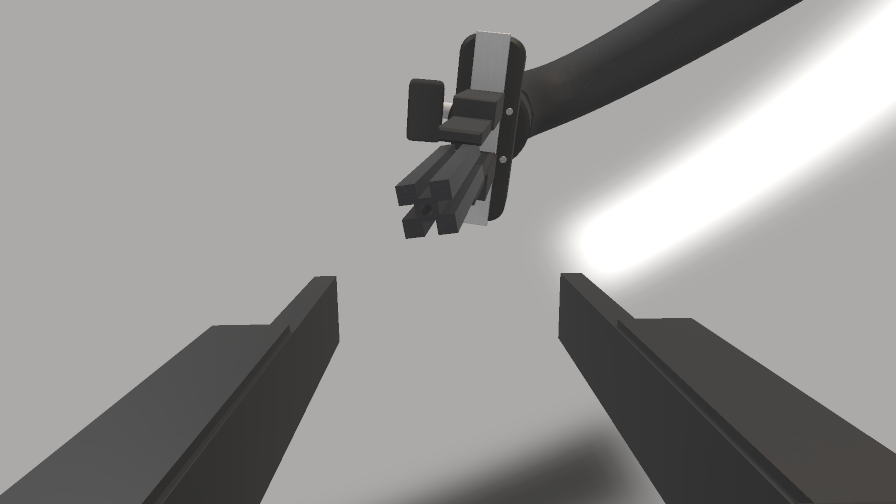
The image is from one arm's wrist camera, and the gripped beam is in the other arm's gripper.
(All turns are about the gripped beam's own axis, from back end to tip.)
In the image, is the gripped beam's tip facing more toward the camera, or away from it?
toward

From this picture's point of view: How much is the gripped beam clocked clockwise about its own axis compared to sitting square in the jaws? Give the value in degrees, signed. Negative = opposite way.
-15.3
